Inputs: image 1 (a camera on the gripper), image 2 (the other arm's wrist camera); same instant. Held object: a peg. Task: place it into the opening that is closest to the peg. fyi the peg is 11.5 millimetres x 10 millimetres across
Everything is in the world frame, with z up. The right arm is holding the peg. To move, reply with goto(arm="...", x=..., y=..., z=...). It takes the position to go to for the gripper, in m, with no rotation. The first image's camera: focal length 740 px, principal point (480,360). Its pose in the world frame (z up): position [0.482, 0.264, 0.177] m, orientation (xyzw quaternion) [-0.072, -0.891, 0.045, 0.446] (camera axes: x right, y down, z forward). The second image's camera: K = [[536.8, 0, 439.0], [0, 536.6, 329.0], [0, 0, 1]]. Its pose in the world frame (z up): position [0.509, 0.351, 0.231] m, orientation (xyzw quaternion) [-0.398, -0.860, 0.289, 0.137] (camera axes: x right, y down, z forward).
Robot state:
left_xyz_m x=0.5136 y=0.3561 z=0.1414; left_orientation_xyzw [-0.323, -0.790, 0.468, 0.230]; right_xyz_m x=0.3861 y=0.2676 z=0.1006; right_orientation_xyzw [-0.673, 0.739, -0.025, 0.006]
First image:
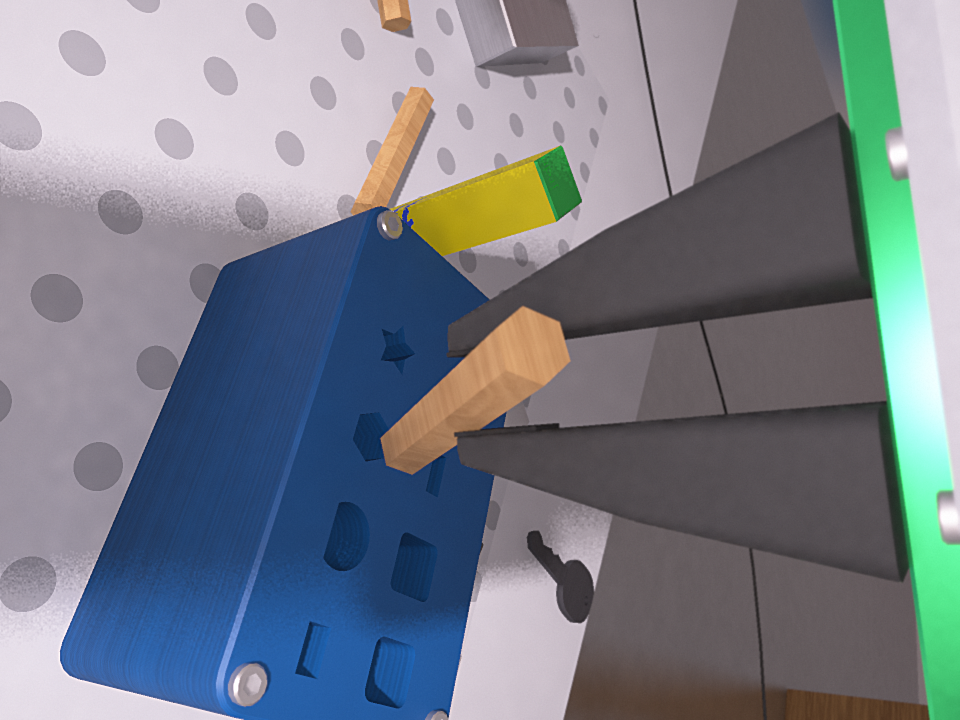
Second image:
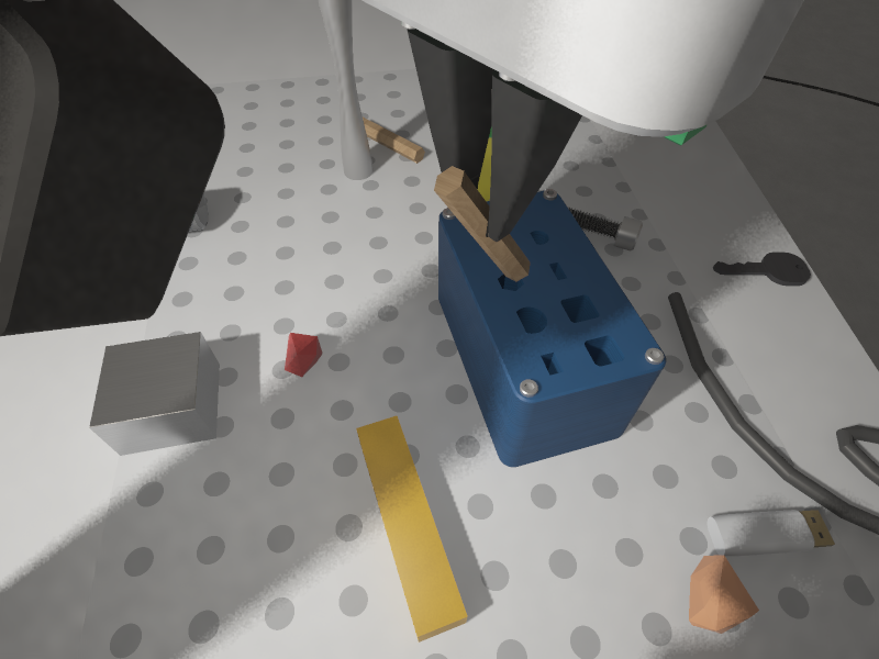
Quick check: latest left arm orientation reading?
[-0.323, -0.790, 0.468, 0.230]
